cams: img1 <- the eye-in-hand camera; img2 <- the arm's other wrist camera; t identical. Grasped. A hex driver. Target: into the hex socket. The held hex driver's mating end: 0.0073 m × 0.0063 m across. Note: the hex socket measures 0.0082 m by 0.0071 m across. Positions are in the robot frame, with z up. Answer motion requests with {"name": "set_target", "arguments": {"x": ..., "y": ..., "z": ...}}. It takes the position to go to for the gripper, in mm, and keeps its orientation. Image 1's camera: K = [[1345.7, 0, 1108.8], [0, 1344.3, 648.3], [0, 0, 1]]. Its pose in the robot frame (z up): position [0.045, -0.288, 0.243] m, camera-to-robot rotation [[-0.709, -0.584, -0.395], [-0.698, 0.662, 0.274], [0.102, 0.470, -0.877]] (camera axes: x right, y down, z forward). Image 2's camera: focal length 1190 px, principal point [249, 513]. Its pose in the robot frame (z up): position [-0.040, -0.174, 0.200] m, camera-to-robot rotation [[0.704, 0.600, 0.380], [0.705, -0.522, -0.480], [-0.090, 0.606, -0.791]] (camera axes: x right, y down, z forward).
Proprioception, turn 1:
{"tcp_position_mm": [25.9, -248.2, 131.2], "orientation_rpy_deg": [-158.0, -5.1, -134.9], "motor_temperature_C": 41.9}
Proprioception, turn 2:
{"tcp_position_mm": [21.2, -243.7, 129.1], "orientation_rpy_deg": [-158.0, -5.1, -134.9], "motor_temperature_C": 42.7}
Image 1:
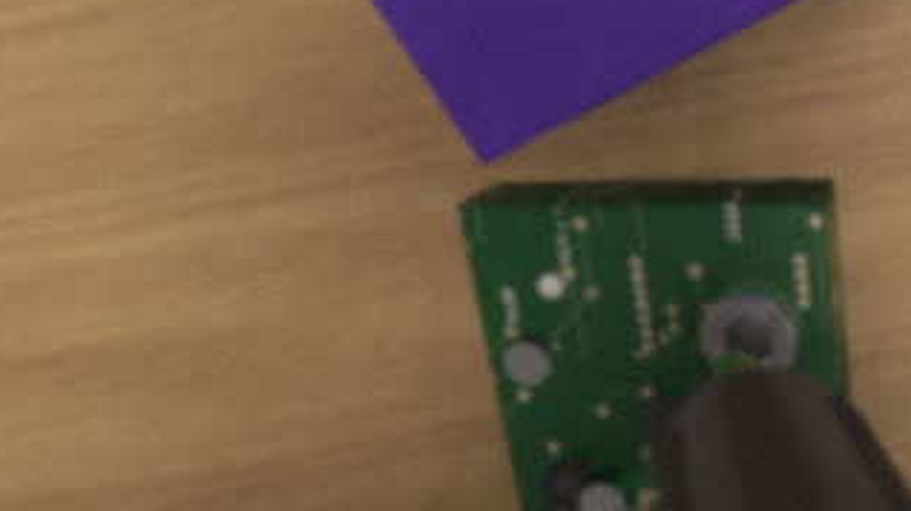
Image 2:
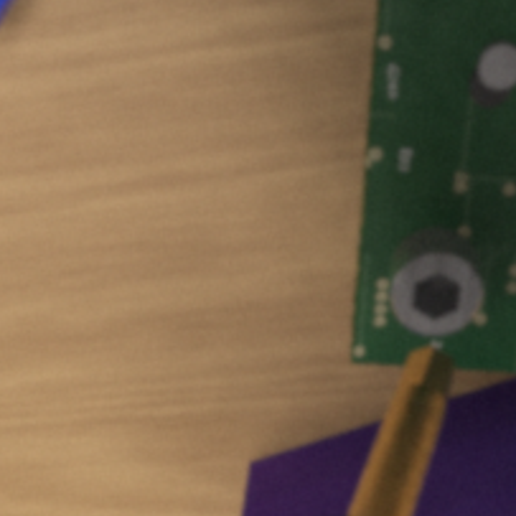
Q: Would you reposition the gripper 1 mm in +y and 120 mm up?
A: {"name": "set_target", "arguments": {"x": 21.2, "y": -242.7, "z": 249.1}}
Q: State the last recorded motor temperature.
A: 42.7 C
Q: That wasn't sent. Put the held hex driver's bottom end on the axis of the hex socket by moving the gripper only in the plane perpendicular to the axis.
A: {"name": "set_target", "arguments": {"x": 21.6, "y": -242.4, "z": 129.1}}
